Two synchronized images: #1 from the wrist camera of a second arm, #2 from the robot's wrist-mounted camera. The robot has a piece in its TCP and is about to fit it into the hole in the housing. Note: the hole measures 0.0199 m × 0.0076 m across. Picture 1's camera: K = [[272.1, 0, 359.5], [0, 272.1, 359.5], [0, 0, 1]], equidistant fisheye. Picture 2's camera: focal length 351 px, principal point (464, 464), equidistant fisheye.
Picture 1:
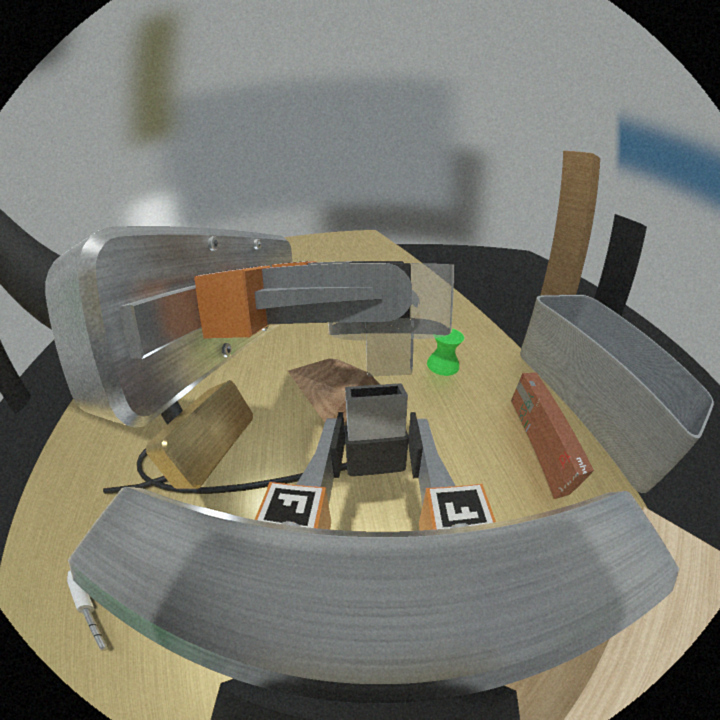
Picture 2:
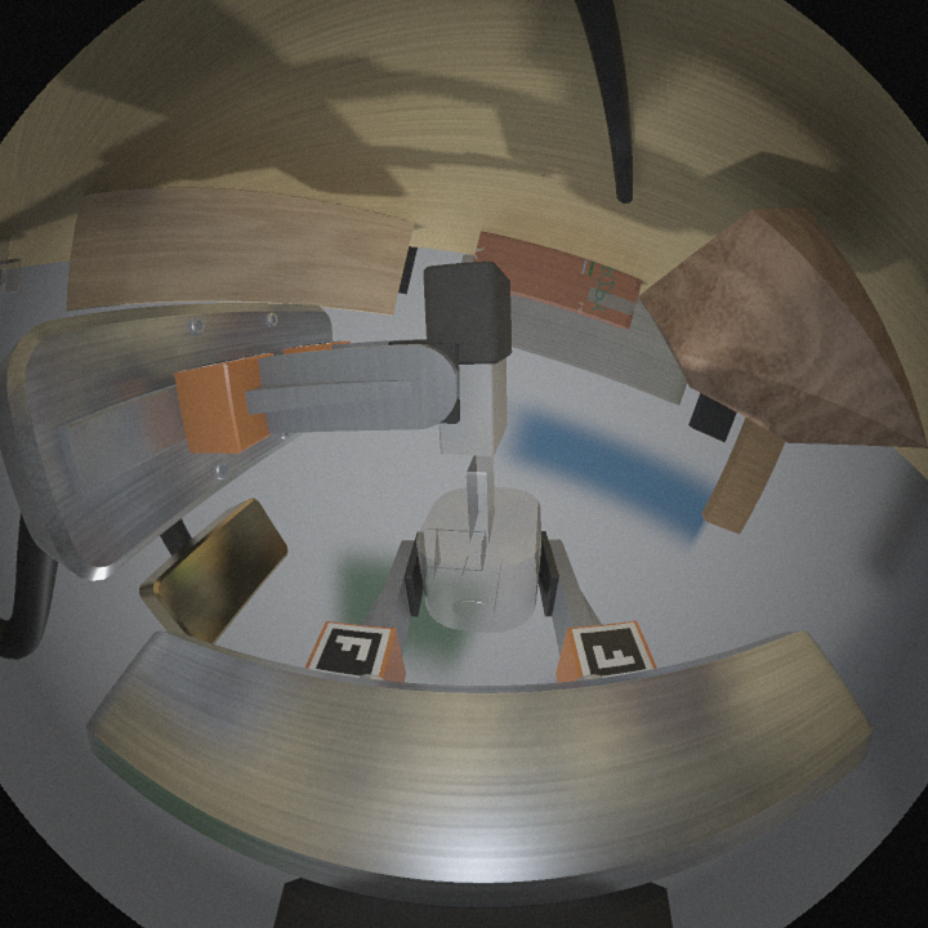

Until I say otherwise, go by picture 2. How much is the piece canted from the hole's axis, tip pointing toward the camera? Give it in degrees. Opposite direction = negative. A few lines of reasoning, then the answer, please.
Tip at (480, 459)
30 mm back along its center line: (483, 551)
If it were straight, that would be at (482, 551)
The difference has a component of 0.3 px toward the camera
At about 1.91 px/mm, that's 0.3 / 1.91 = 0.2 mm
Its tail end leans asin(0.2 / 30) = 0° that way
=> 0
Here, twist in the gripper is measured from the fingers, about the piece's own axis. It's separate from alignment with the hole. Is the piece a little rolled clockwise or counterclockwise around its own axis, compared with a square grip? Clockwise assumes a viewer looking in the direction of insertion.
counterclockwise
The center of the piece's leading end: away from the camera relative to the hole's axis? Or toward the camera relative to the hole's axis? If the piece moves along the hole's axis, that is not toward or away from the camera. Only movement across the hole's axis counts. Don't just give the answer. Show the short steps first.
Picture 2: tip at (480, 459), hole at (477, 438)
Picture 1: tip at (389, 373), hole at (375, 391)
Let g be the gap along the axis, d the offset away from picture 2's camera, and s the offset to the right in picture 2
s ≈ 0.7 mm
In picture 2 it looks 5.8 mm out along the axis: 0.95 g - 0.3 d = 5.8
In picture 1 it looks 5.4 mm across the axis (right is positive): 1.0 d + 0.07 s = 5.4
Solving: g = 7.8 mm, d = 5.4 mm
=> away
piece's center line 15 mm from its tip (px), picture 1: (389, 336)
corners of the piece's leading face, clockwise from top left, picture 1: (367, 371), (408, 370), (411, 374), (368, 376)
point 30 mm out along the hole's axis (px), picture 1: (374, 317)
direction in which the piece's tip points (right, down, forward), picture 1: [0.03, 0.94, 0.34]
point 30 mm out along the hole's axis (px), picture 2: (479, 540)
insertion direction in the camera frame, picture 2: [-0.04, -0.93, -0.37]
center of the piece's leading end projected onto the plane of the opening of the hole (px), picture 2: (480, 431)
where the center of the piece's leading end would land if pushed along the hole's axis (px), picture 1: (388, 390)
